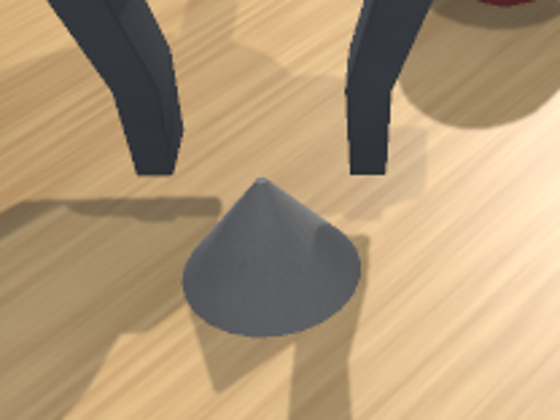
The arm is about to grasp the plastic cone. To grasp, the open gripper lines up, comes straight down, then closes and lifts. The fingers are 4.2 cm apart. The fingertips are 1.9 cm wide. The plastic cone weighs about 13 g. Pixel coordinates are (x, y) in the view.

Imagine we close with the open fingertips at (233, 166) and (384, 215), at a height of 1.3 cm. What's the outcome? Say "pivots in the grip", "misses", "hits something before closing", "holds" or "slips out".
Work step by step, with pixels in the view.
Way in: clear.
The fingers overlap it by 0.7 cm from their tips.
They meet a corner or a slope.
That's too steep for friction to hold.
Answer: slips out
